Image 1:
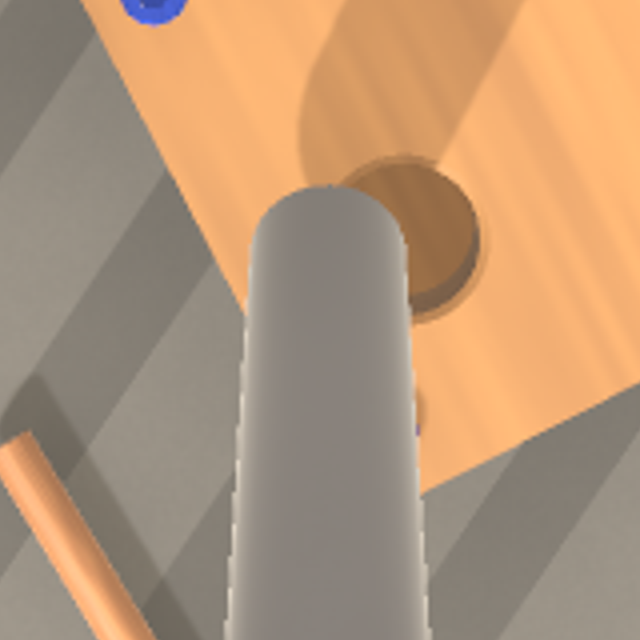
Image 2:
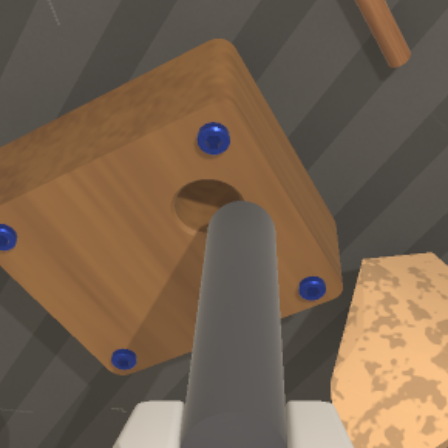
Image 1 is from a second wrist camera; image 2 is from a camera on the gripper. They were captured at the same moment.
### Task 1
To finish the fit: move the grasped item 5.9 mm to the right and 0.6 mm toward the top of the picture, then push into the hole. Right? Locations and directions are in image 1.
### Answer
No. Tilt the grasped item's rear end 22° toward the top of the picture, pivoting on its tip. Then make that move, and push it straight in.
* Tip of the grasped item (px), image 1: (327, 255)
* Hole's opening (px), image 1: (404, 240)
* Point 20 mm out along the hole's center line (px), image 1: (405, 262)
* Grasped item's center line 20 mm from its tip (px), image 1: (327, 385)
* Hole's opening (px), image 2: (208, 209)
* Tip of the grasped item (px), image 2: (241, 234)
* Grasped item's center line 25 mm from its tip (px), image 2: (239, 292)
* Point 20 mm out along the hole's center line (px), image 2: (207, 289)
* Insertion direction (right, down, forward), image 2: [-0.02, -0.82, 0.57]
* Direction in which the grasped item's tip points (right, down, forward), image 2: [0.00, -0.55, 0.84]
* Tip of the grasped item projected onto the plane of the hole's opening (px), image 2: (240, 206)
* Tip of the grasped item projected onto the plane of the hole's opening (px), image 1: (329, 247)

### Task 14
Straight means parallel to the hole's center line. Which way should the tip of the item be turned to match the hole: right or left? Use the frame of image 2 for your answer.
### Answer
Left

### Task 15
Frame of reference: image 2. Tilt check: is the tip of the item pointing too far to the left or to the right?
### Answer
right

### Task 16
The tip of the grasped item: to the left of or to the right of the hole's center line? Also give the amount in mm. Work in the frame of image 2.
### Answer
5.9 mm right

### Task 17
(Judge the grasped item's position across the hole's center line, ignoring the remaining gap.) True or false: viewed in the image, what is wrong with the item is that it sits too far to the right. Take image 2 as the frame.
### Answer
True
